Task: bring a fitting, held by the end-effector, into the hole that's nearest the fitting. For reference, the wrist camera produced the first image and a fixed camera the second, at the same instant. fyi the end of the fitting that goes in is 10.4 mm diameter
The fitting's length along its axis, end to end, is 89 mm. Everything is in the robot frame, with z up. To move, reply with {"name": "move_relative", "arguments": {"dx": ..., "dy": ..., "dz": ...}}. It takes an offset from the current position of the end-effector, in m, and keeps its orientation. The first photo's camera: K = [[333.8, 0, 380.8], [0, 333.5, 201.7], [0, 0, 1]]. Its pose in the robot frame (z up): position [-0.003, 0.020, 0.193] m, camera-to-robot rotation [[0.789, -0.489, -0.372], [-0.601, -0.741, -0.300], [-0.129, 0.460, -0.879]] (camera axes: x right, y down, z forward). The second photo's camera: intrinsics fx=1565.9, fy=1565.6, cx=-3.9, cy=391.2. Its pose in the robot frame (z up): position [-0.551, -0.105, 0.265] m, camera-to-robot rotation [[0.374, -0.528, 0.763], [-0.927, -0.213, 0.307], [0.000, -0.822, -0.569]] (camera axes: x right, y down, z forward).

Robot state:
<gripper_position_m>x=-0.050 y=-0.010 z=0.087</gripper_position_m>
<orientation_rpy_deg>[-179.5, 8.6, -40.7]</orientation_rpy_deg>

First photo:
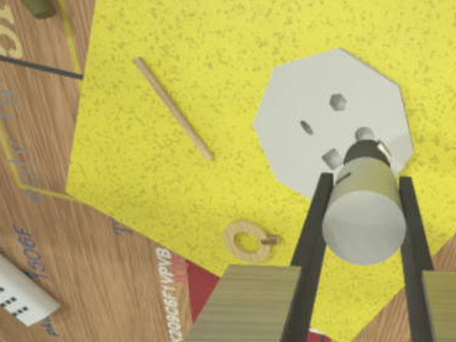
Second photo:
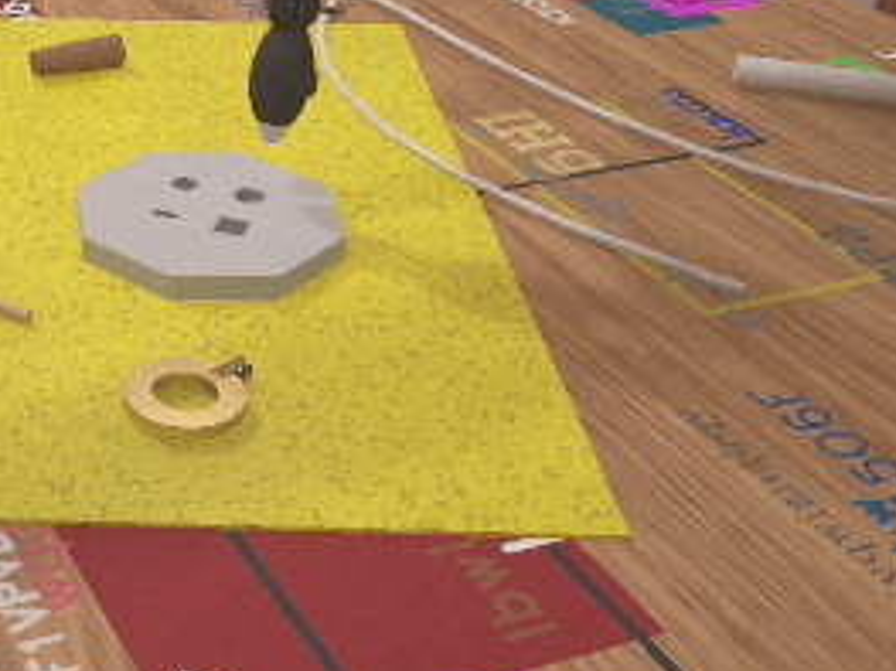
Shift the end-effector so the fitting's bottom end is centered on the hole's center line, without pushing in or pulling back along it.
{"name": "move_relative", "arguments": {"dx": -0.003, "dy": 0.005, "dz": 0.000}}

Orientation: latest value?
[-179.5, 8.6, -40.7]

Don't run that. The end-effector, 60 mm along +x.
{"name": "move_relative", "arguments": {"dx": 0.060, "dy": 0.000, "dz": 0.000}}
